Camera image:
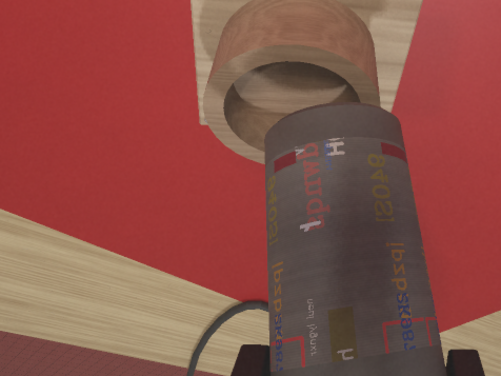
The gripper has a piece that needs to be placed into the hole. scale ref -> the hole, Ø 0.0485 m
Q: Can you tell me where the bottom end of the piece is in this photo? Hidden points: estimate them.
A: [333, 130]

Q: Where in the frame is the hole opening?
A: [293, 113]

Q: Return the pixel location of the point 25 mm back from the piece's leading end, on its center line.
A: [341, 207]

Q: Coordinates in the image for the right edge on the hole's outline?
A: [361, 115]

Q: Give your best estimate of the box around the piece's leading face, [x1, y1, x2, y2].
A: [271, 102, 393, 153]

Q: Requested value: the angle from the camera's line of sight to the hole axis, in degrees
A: 46

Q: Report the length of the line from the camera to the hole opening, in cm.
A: 17.4 cm

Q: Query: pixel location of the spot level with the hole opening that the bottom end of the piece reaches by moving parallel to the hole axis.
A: [333, 99]

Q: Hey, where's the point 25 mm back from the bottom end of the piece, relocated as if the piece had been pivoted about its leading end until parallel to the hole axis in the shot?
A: [333, 195]

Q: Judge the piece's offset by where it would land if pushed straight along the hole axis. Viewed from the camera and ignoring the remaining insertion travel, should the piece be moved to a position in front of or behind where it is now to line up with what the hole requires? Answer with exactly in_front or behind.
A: behind

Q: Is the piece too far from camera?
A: No

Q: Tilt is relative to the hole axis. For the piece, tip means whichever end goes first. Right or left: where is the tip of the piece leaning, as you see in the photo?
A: left

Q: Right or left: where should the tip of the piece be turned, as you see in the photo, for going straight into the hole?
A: right

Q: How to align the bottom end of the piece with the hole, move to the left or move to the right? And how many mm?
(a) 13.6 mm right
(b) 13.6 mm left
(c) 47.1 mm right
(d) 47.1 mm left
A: b

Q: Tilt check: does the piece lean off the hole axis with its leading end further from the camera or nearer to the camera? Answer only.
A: nearer

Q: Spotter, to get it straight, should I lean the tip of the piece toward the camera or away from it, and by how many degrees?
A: Away from the camera, 18°
